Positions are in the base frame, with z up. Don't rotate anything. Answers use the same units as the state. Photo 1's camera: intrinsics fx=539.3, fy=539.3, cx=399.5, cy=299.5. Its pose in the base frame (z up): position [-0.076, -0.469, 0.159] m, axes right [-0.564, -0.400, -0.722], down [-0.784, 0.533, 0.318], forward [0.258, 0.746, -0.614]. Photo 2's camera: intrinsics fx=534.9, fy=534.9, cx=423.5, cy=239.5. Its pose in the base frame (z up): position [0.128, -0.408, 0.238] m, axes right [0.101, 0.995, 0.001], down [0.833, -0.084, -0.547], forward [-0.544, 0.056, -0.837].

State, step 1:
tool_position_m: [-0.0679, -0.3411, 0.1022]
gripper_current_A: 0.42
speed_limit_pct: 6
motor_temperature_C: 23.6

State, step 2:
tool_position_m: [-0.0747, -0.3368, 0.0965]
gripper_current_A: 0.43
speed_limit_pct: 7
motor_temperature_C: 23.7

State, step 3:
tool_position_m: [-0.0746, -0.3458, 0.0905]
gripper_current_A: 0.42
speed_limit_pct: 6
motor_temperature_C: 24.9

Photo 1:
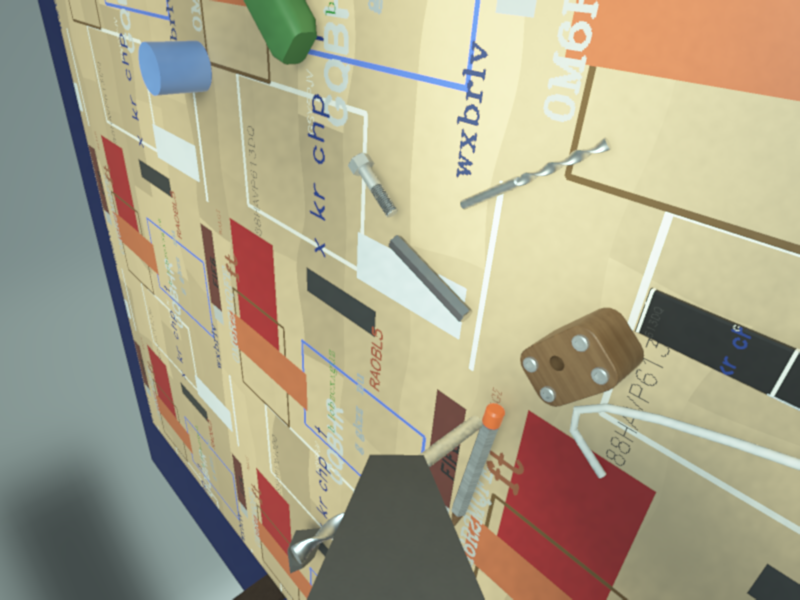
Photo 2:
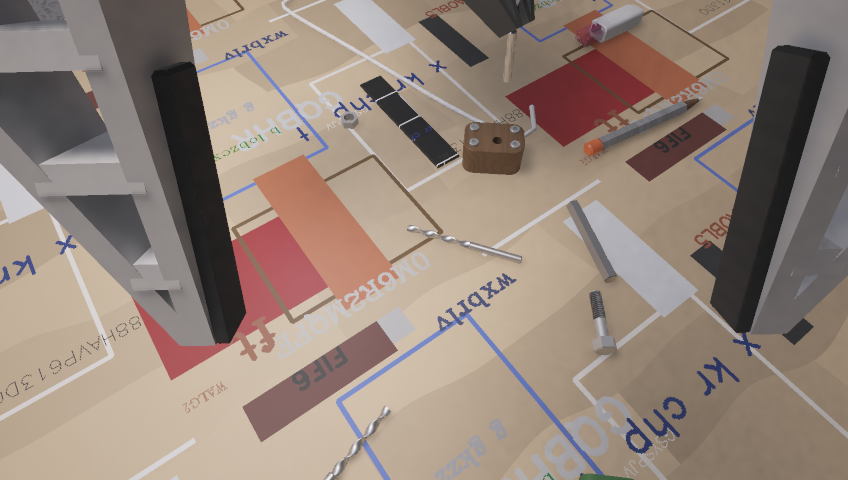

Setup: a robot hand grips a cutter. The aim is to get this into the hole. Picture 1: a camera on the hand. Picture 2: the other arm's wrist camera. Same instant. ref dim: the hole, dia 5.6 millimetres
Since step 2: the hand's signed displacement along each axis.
[0.0001, -0.0090, -0.0060]

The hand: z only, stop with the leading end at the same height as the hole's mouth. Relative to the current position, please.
[0.0000, 0.0000, -0.0419]

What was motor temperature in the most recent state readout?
24.9 C
